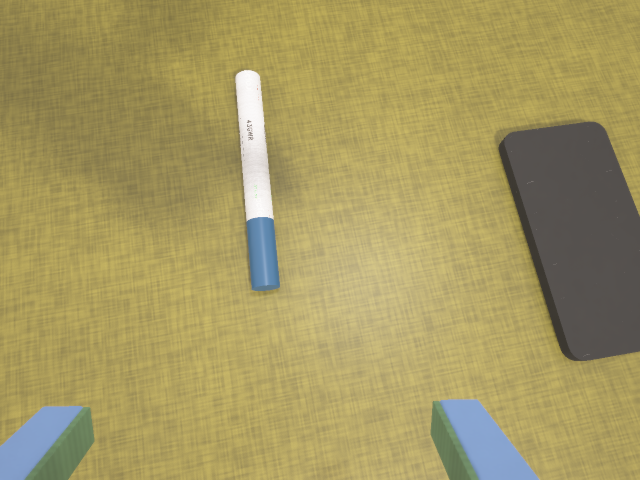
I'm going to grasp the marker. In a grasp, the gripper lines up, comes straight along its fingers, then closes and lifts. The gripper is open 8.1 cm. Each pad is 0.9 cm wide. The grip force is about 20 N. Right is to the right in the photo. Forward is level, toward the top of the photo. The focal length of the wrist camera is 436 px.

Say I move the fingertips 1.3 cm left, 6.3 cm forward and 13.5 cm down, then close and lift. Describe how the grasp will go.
It's held firmly, and lifts cleanly.

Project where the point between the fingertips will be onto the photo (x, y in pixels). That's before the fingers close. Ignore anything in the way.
(267, 277)

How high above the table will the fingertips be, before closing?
0.5 cm
